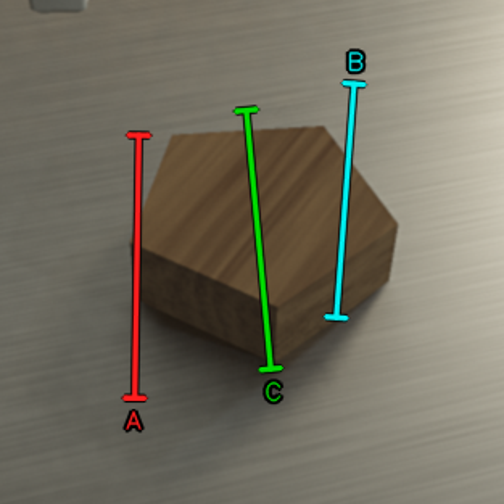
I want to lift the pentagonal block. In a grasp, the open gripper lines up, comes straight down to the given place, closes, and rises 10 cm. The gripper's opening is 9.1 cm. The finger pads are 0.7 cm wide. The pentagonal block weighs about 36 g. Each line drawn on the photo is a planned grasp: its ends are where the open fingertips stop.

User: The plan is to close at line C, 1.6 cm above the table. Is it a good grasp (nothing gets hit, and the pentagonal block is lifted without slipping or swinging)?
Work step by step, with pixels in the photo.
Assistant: Open fingertips: [246, 110] and [270, 368]
Way in: clear.
The fingers overlap it by 0.5 cm from their tips.
Width at the pads: 6.2 cm
Once gripped, the pads press on it head-on.
Weight: about 36 g
Center of mass: [259, 231], 0.4 cm horizontally from the middle of where it's gripped
The pads can hold that.
Answer: Yes.
